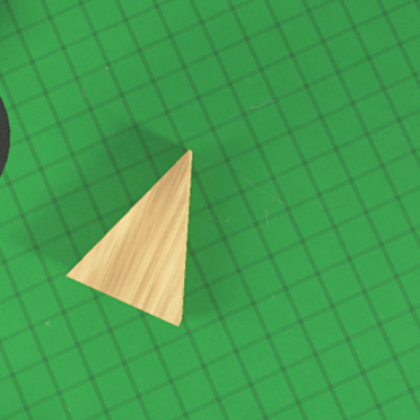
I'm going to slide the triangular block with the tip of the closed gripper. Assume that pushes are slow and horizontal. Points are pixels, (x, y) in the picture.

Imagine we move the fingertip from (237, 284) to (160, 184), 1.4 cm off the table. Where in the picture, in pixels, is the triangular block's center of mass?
(147, 248)

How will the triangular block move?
It slides, and turns counterclockwise by about 25° (seen from above).
